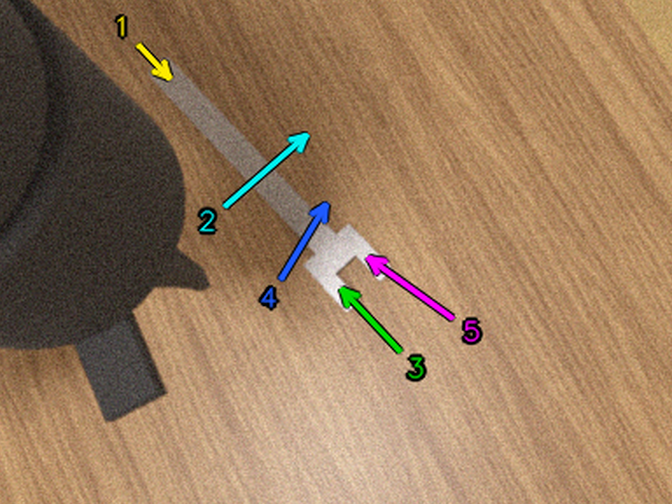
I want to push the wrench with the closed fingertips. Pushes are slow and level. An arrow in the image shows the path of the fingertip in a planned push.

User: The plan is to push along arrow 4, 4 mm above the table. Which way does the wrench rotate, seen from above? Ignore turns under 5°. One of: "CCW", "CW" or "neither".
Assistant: CCW
